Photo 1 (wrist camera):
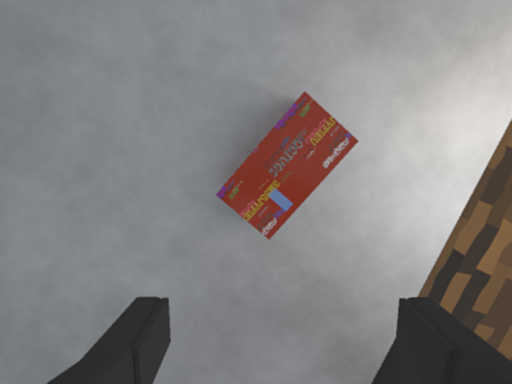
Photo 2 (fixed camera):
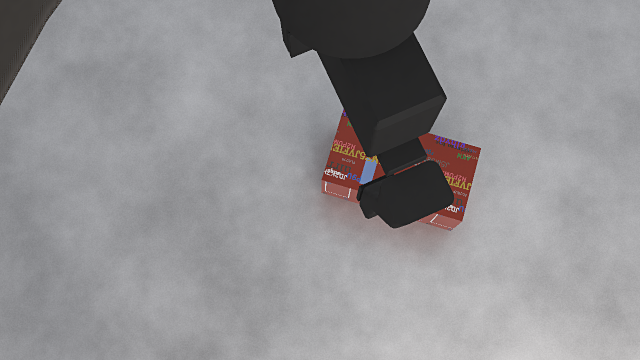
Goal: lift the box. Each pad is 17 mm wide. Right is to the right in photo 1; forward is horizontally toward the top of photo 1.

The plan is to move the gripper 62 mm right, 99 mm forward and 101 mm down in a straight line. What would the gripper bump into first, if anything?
Nothing
